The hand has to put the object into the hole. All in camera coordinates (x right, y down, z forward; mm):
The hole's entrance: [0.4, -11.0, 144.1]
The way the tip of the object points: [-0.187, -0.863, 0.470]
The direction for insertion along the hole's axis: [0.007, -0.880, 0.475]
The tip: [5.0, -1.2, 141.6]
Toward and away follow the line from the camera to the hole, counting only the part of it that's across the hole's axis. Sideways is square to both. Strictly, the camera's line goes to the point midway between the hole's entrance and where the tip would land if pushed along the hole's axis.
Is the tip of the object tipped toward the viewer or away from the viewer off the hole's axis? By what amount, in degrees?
0.0 degrees
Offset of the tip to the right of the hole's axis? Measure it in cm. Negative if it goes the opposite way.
+0.46
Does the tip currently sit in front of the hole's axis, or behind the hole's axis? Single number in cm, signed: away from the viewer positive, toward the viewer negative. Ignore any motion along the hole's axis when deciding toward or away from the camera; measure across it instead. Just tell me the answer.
+0.25
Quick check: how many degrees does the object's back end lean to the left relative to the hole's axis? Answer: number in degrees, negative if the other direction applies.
-11.2
